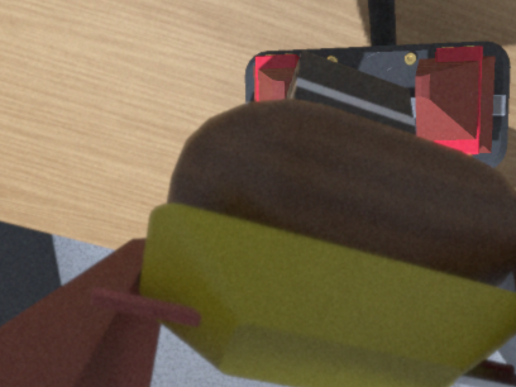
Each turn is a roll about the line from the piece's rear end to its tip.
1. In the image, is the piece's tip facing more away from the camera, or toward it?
away

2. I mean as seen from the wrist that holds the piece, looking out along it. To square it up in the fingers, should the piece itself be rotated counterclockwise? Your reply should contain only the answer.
yes
